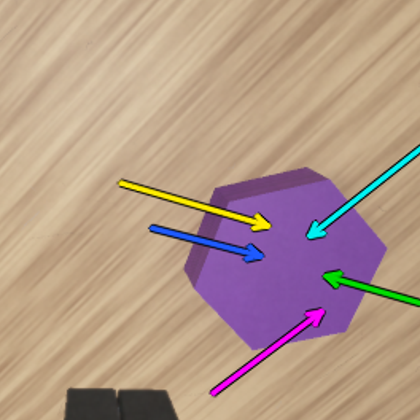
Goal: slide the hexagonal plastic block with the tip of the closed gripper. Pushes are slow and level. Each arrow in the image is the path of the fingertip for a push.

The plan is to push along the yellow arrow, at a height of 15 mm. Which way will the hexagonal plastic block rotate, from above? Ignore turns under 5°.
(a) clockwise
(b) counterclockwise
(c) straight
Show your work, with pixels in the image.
The push goes from (121, 183) to (267, 225).
In the image, it goes mostly right.
The center of mass is at (279, 259). Projected to the push's height, it's at (283, 263).
The push's line passes above the center of mass.
Pushing right, above the center of mass, turns it clockwise.
Answer: a
